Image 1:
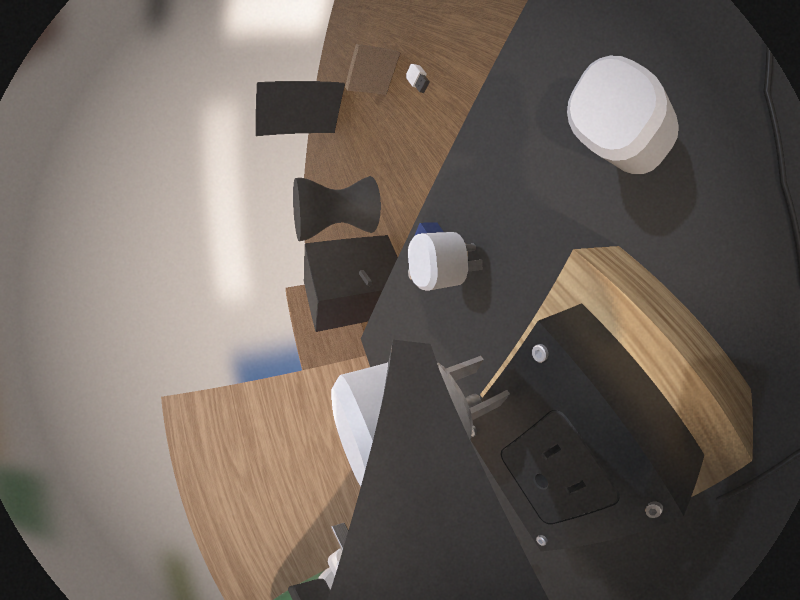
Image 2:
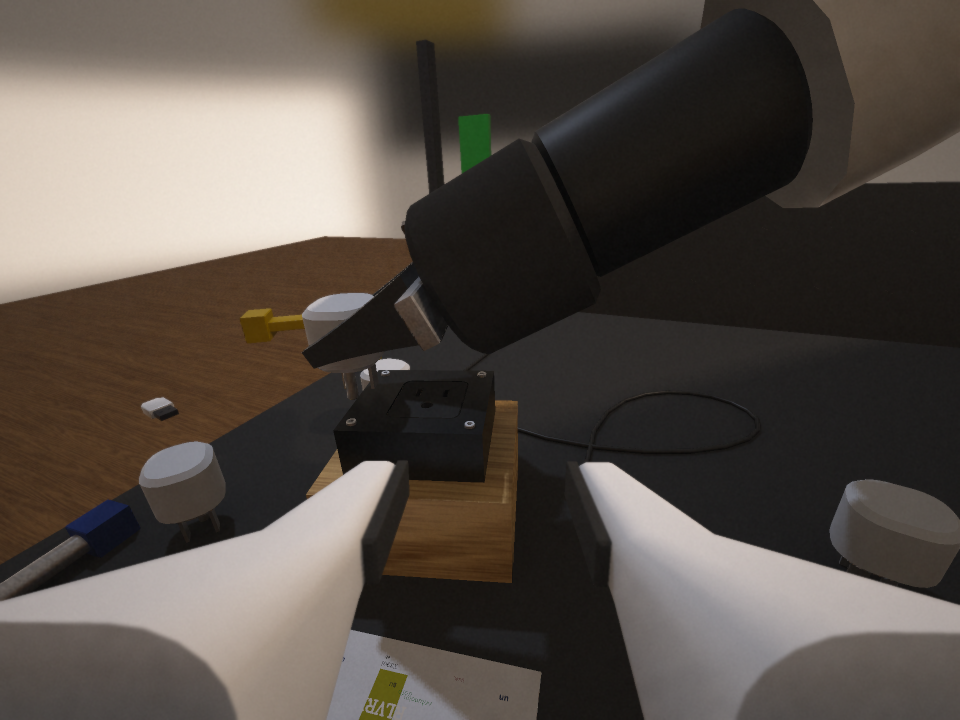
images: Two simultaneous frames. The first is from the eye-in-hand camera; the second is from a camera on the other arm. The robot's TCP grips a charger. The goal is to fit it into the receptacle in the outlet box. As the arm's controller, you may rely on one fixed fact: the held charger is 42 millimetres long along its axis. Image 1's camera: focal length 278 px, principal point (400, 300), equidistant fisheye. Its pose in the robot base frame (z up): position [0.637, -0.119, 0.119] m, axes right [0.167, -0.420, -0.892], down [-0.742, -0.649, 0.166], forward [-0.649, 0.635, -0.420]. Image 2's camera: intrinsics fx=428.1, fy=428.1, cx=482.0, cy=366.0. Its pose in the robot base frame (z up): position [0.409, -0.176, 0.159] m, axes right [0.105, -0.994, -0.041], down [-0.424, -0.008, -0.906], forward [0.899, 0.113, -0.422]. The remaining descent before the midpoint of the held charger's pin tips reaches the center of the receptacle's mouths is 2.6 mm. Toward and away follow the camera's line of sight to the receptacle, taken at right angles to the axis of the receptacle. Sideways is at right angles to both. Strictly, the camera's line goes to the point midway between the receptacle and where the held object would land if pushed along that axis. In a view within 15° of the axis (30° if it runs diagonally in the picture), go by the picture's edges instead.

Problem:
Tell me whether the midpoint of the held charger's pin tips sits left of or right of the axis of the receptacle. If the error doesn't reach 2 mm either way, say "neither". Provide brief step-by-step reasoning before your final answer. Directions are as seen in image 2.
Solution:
Tip at (358, 391), receptacle at (429, 398)
Gap along the axis ≈ 2.6 mm
Pushed straight in, it lands at (359, 396)
Its miss has a component of 69.8 px left
Scale that way ≈ 2.27 px/mm
Offset = 69.8 / 2.27 = 30.7 mm
=> left
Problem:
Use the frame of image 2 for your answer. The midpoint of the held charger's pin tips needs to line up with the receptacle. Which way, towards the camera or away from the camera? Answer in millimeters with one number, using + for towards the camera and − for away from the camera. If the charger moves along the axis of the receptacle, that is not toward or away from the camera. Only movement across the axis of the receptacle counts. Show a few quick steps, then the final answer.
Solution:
Image 2: tip at (358, 391), receptacle at (429, 398)
Image 1: tip at (485, 390), receptacle at (552, 476)
Let g be the gap along the axis, d the offset away from image 2's camera, and s the offset to the right in image 2
s ≈ -30.7 mm
In image 2 it looks 6.5 mm out along the axis: 0.88 g + 0.48 d + 0.04 s = 6.5
In image 1 it looks -1.8 mm out along the axis: 0.78 g - 0.61 d - 0.11 s = -1.8
Solving: g = 2.4 mm, d = 11.6 mm
=> +11.6
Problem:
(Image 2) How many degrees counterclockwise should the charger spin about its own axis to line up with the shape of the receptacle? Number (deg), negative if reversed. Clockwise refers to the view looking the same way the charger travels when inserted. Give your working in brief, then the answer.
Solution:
Across its tip, its midline runs from (342, 391) to (373, 391)
Matched to the receptacle, that would run from (343, 391) to (373, 391)
So it's rolled about 2° counterclockwise
=> -2
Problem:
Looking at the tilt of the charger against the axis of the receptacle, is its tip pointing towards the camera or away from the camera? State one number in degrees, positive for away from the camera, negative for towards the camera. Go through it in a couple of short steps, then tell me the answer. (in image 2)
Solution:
If it were straight, the charger would be seen about 64° from end-on
It's seen about 64° from end-on
Its back end leans 64 - 64 = 0°
=> 0
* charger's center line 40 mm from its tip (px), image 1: (354, 440)
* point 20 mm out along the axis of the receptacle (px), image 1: (499, 517)
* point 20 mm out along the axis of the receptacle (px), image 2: (425, 357)
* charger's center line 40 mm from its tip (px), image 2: (342, 306)
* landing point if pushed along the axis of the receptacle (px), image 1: (491, 387)
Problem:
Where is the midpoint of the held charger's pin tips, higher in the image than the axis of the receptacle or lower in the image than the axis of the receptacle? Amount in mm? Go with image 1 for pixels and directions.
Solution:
higher, 32.8 mm
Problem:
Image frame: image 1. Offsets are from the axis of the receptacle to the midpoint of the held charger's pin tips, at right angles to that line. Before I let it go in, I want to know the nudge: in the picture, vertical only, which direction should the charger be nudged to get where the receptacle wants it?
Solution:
Down
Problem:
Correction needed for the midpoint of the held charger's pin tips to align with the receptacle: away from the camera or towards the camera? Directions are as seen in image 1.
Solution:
towards
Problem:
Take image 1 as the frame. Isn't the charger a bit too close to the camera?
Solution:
No
